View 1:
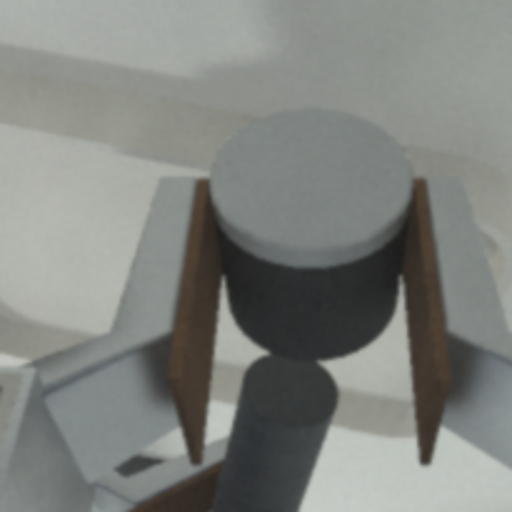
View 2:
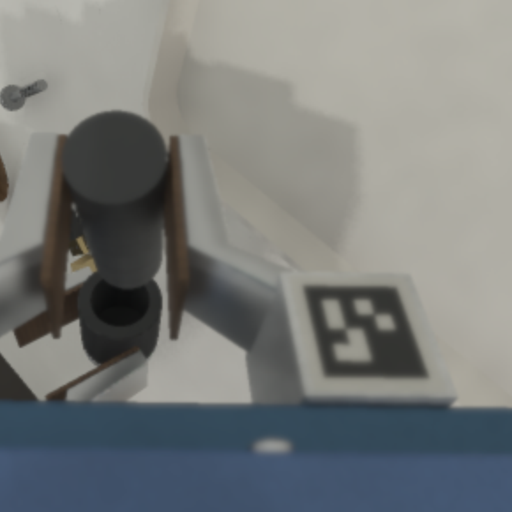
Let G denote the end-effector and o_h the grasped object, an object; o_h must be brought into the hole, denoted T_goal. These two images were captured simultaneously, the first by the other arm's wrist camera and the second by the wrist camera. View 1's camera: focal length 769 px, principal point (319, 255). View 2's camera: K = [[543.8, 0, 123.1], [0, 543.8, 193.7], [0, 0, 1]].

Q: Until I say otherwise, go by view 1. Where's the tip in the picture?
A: (291, 388)
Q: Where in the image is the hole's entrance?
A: (312, 290)
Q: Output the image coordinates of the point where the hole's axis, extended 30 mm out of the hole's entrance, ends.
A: (314, 393)
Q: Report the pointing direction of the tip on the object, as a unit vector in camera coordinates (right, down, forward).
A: [0.22, -0.76, -0.61]
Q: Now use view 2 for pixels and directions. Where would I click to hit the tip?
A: (128, 254)
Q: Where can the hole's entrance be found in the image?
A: (120, 299)
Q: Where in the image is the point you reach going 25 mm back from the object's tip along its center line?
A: (122, 217)
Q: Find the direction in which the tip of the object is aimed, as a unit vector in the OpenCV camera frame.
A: [0.05, 0.41, 0.91]
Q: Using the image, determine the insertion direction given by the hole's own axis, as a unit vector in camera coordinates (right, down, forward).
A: [-0.01, 0.65, 0.76]
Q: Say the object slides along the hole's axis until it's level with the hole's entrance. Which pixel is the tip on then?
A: (126, 310)
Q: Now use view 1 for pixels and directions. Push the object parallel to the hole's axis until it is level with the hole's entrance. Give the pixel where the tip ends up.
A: (285, 291)
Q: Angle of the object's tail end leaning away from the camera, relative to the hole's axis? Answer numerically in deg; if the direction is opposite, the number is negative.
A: -11
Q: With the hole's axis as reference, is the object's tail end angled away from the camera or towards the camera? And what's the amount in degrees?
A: 11° towards
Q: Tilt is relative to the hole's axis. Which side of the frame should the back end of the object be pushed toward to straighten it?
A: Right
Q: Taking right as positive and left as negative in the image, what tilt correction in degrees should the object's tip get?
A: -13°
